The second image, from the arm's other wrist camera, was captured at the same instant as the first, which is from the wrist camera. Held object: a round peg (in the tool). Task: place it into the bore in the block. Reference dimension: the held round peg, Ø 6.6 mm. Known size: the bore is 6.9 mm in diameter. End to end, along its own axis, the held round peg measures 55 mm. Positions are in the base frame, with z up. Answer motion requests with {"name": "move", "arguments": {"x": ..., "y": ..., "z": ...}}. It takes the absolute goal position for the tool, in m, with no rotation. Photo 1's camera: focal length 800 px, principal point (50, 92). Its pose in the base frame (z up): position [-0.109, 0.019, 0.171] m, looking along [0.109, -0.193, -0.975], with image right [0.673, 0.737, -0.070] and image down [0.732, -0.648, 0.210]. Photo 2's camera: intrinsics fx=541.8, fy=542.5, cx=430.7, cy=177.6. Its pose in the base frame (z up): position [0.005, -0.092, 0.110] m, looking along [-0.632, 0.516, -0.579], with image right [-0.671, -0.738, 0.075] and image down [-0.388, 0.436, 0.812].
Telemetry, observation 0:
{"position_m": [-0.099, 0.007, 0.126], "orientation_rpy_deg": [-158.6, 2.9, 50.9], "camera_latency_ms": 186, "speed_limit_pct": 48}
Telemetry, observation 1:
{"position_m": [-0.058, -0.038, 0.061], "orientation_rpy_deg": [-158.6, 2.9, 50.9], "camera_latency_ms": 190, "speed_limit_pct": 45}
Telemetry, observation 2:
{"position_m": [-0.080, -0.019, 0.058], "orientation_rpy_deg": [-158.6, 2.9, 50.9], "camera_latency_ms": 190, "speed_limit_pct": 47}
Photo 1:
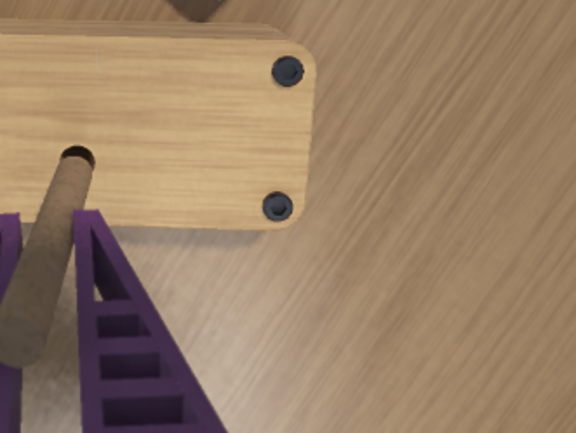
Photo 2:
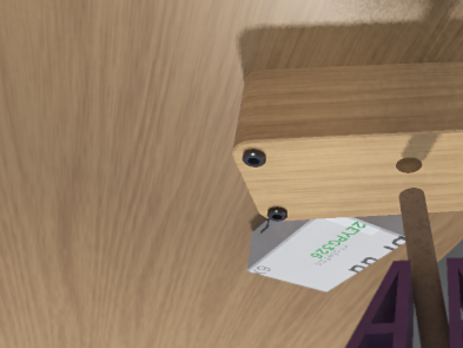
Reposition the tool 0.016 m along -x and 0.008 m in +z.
{"name": "move", "arguments": {"x": -0.096, "y": -0.019, "z": 0.066}}
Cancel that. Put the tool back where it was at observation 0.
{"name": "move", "arguments": {"x": -0.099, "y": 0.007, "z": 0.126}}
